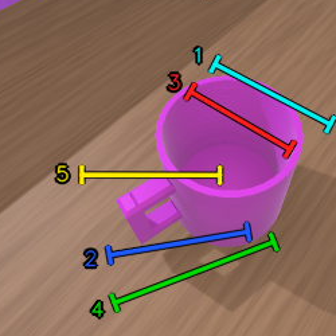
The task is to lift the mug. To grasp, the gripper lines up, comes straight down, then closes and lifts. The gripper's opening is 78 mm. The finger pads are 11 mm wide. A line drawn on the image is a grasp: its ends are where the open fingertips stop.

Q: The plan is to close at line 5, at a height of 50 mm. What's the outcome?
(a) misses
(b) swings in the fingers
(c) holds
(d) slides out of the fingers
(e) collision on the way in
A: c
